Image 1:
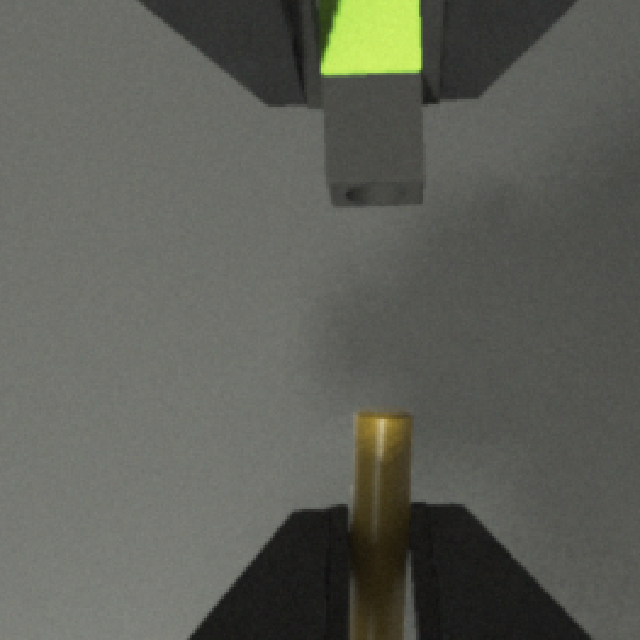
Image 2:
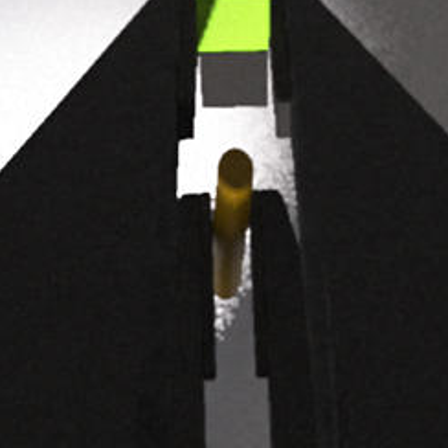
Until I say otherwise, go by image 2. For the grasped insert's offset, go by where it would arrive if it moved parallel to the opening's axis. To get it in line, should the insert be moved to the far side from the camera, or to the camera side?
To the camera side, 4 mm.

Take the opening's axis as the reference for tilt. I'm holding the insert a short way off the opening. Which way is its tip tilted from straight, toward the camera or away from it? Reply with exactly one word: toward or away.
toward

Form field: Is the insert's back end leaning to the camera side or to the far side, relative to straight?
The back end leans 8° to the far side.

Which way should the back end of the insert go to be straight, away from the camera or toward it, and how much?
Toward the camera, 8 degrees.

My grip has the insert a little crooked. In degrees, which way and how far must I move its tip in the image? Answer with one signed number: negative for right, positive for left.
4°

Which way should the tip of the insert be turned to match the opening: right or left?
Left
